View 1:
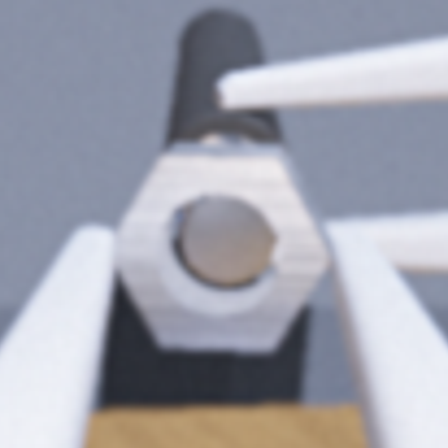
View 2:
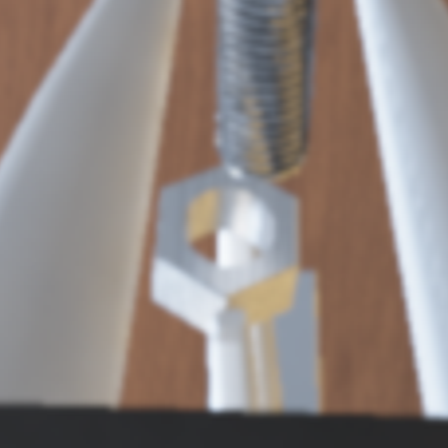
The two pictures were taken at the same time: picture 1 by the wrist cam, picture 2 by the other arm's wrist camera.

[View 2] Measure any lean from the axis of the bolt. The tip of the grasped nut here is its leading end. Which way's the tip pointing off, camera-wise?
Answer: Toward the camera.
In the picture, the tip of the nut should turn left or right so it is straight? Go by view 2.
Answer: left
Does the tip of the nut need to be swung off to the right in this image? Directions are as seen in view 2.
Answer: No.
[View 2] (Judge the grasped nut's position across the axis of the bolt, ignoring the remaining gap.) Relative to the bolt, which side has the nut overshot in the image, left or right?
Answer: Left
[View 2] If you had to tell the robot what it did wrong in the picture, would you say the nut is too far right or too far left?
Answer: I'd say it's too far left.
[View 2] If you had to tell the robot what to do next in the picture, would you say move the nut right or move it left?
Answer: I'd say move it right.
